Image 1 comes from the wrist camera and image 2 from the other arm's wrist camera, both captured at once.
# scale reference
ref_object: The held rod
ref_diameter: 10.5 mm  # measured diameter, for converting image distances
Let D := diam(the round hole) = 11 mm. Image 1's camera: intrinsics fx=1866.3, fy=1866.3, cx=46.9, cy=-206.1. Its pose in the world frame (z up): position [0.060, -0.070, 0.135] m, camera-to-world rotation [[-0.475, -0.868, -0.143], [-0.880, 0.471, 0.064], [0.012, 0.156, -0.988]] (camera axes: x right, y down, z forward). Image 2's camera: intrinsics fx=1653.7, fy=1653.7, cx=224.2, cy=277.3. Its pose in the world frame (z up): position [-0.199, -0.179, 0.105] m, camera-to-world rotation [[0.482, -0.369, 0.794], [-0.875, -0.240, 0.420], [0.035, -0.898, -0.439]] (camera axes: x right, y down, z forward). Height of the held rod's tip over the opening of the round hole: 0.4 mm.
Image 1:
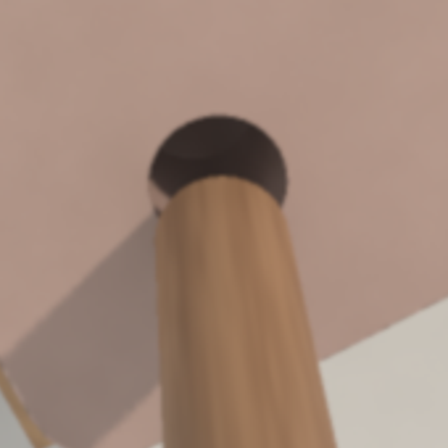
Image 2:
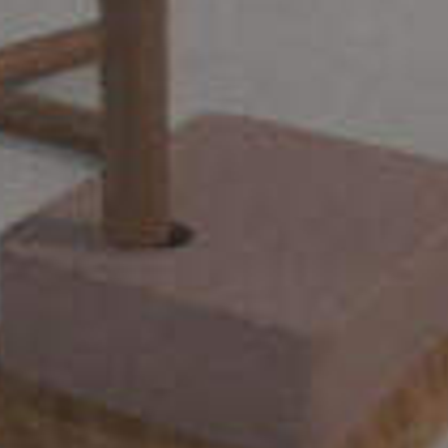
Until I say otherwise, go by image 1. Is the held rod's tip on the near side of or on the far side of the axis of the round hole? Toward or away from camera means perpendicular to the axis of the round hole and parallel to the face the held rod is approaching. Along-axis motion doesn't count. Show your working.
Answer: Image 1: leading end at [221, 237], round hole at [217, 182]
Image 2: leading end at [136, 239], round hole at [159, 235]
Let g be the gap along the axis, d the offset away from image 1's camera, and s the offset to the right in image 1
s ≈ -0.9 mm
In image 1 it looks 4.1 mm out along the axis: 0.37 g + 0.93 d + 0.01 s = 4.1
In image 2 it looks -0.7 mm out along the axis: 0.91 g - 0.3 d - 0.29 s = -0.7
Solving: g = 0.4 mm, d = 4.3 mm
Answer: Far side
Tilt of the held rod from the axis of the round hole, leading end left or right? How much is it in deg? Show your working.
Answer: Leading end at [221, 237]
30 mm back along its center line: [245, 424]
If it were straight, that would be at [271, 424]
The difference has a component of 25.0 px left
At about 16.0 px/mm, that's 25.0 / 16.0 = 1.6 mm
Its tail end leans asin(1.6 / 30) = 3° that way, so its leading end points right
Answer: 3° right
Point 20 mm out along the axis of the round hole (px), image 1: [248, 289]
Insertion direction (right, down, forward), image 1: [-0.01, -0.16, 0.99]
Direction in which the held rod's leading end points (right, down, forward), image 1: [0.04, -0.16, 0.99]
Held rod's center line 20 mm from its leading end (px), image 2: [134, 117]
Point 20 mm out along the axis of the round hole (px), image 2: [161, 116]
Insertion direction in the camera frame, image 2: [-0.04, 0.90, 0.44]
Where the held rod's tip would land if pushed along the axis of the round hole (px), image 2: [136, 241]
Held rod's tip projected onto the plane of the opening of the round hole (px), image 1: [221, 235]
